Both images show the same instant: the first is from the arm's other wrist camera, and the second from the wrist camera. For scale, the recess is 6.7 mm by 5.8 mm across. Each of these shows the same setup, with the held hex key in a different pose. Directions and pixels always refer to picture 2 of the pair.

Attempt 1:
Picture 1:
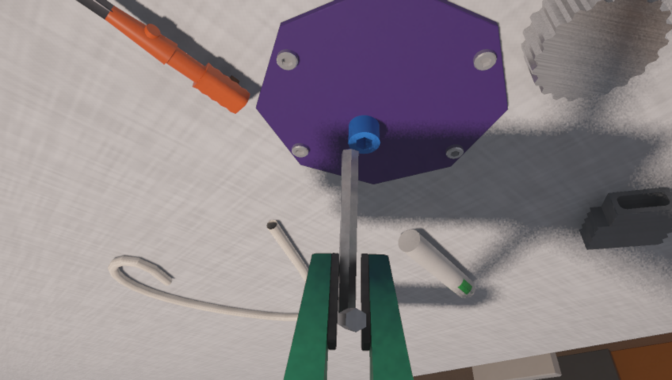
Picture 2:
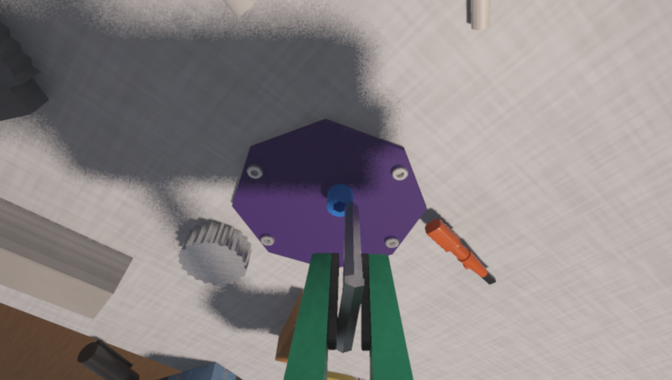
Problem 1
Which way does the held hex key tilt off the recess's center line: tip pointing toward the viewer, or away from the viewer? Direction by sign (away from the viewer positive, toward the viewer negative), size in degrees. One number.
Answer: 18.8

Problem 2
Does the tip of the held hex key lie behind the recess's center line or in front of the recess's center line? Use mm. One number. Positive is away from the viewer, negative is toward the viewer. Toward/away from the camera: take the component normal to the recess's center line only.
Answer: -1.6

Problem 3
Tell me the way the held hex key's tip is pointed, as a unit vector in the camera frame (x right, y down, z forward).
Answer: [0.03, -0.36, 0.93]

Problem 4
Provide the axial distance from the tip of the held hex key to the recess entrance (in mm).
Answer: 2.6

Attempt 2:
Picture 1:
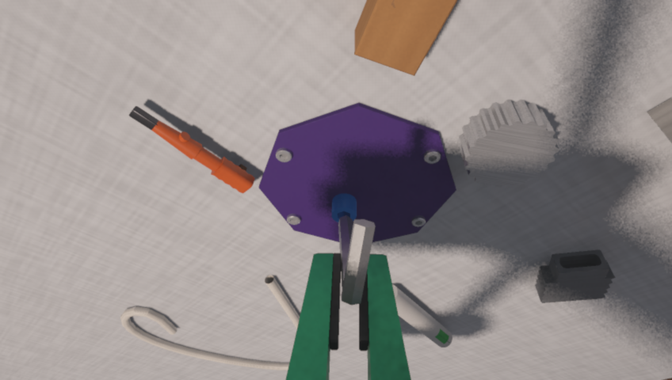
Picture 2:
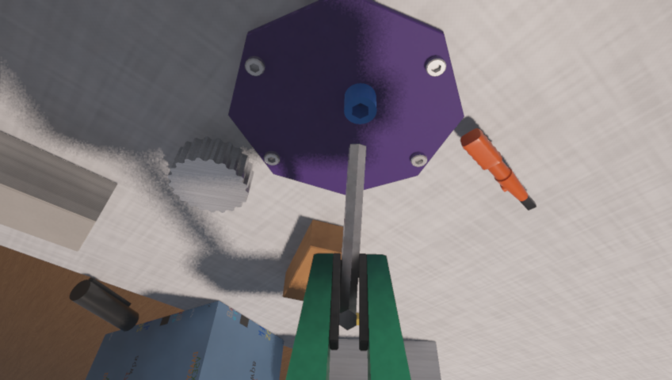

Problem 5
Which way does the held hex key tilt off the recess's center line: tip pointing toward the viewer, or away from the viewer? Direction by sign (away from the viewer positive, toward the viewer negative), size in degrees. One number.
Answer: -31.9

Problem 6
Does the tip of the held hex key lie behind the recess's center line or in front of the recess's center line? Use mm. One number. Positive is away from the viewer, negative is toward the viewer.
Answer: 7.6

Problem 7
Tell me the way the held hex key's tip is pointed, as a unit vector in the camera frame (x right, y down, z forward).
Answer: [0.07, -0.98, 0.19]

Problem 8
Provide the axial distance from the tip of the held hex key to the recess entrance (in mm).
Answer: 9.6

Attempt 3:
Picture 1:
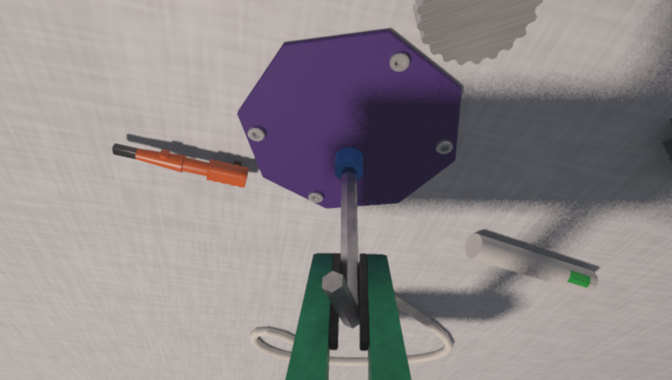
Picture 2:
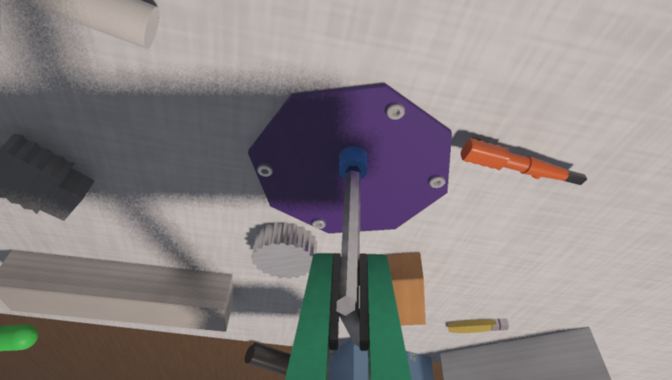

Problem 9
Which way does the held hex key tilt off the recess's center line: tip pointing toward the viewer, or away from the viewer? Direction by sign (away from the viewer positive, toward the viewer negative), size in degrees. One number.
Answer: 0.9

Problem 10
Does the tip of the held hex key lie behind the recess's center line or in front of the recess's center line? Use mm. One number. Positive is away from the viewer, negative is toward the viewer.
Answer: -0.1

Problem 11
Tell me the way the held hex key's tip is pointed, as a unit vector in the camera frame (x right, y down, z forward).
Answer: [0.05, -0.72, 0.69]

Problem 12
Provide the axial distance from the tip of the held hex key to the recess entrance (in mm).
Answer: 2.5

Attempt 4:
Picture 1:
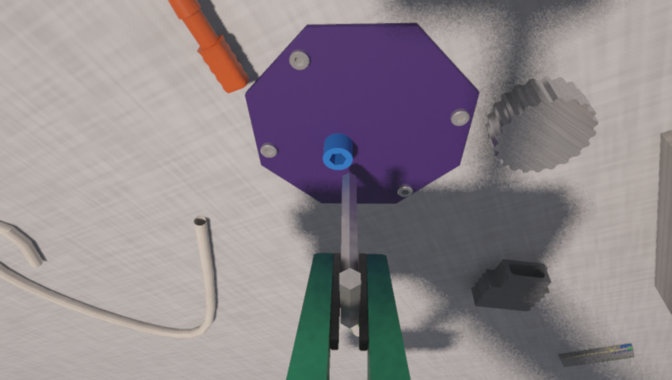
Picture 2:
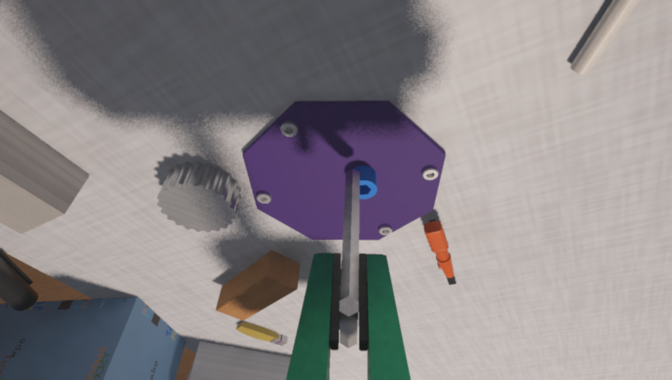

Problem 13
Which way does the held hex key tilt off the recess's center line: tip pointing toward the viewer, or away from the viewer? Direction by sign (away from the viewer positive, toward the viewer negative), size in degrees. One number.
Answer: -0.1

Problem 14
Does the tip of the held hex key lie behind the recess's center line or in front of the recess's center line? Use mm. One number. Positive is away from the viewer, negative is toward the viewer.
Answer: -9.6

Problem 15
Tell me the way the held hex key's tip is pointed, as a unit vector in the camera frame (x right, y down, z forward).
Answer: [0.05, -0.73, 0.68]

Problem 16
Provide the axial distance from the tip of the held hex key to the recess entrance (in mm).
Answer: 0.5
